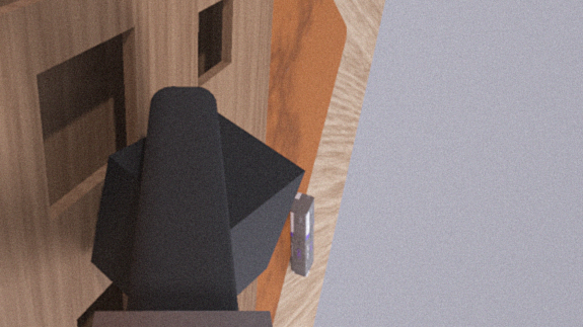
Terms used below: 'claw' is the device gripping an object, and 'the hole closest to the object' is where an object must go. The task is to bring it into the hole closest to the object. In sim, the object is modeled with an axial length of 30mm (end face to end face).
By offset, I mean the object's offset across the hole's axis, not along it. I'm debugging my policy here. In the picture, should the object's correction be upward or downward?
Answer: Upward
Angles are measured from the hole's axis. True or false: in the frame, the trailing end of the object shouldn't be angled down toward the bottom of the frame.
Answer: True
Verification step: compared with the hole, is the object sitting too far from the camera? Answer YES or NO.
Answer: YES
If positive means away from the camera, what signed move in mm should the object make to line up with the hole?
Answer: -18.2 mm
